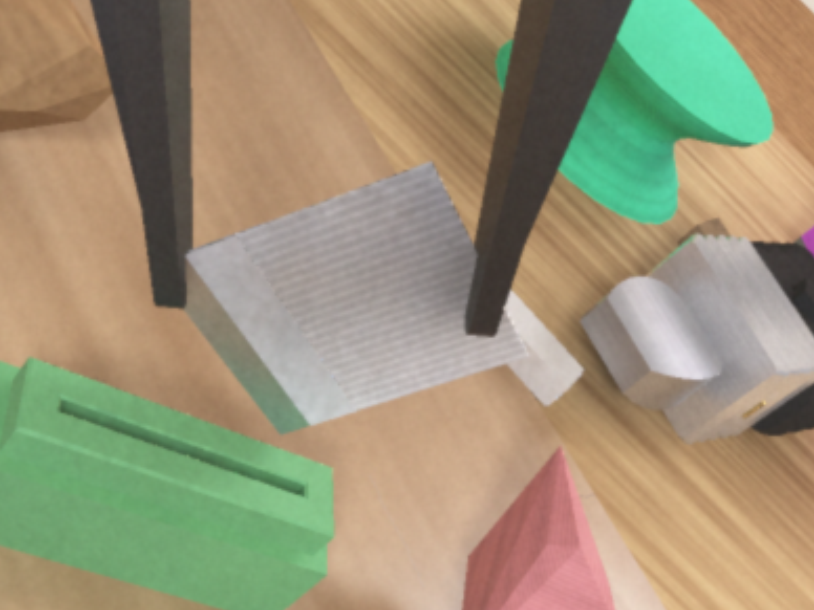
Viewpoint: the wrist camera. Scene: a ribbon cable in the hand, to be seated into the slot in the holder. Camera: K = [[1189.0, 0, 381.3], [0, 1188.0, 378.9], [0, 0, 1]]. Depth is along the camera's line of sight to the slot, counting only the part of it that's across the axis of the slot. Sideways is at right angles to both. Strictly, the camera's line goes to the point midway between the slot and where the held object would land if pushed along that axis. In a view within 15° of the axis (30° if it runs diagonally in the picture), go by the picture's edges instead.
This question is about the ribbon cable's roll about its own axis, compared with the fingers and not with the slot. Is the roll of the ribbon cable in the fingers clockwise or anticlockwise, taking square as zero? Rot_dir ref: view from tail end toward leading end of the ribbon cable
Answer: Anticlockwise

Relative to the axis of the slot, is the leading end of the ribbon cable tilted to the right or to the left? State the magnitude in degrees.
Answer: Left, 27°

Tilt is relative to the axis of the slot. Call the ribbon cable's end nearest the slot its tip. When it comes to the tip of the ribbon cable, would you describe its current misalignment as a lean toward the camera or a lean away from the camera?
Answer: Toward

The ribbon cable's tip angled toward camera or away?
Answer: toward

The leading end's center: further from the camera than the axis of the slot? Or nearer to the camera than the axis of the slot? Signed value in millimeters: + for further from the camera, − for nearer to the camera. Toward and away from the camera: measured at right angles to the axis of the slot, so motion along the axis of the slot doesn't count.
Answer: 6.3

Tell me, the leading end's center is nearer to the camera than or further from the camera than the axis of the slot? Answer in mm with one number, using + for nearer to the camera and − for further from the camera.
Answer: -6.3

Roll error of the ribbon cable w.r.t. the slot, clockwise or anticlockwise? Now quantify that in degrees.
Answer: Clockwise, 4°

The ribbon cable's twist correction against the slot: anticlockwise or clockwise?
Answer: The twist correction is anticlockwise.
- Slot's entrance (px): (190, 449)
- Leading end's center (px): (220, 356)
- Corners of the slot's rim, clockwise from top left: (62, 397), (305, 483), (305, 496), (60, 410)
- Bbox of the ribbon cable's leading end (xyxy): [154, 269, 277, 431]
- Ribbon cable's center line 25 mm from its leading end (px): (428, 285)
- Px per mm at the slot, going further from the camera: 6.5
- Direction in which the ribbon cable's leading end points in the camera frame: [-0.92, 0.29, 0.27]
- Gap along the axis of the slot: 7.7 mm
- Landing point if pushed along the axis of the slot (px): (187, 393)
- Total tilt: 31°
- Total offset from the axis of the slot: 7.7 mm
